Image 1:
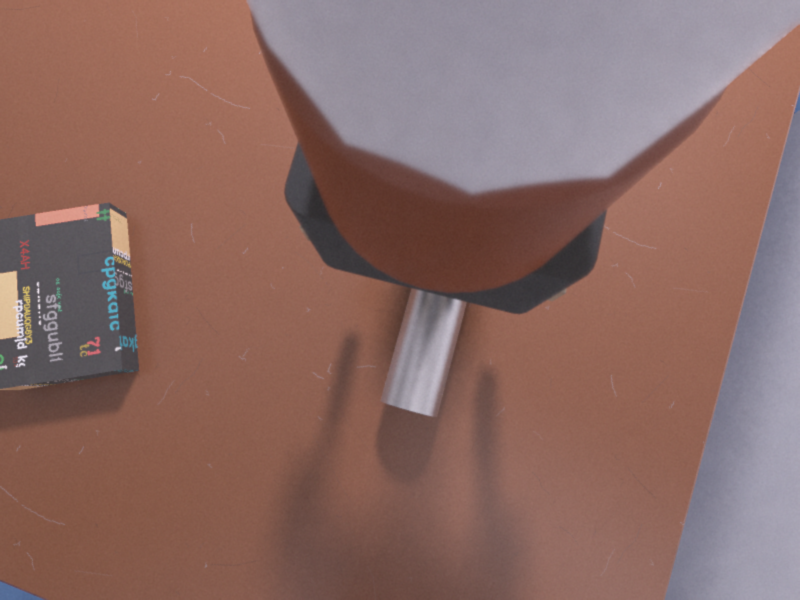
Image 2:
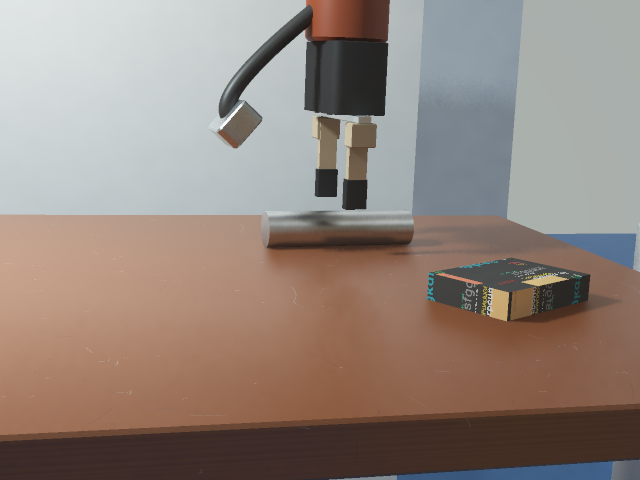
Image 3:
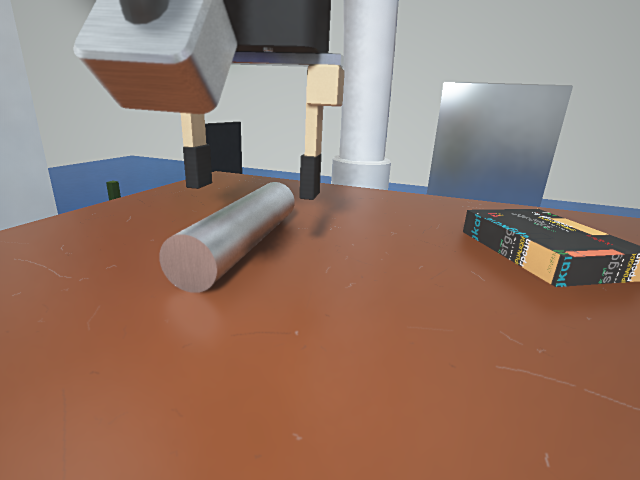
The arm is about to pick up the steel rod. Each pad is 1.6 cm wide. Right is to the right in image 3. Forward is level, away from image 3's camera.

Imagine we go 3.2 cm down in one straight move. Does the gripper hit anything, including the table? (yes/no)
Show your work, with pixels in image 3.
Path of the gripper's tip: [253, 190] to [254, 237]
Height above the table: 4.1 cm to 0.9 cm
Nothing is in the way.
Answer: no
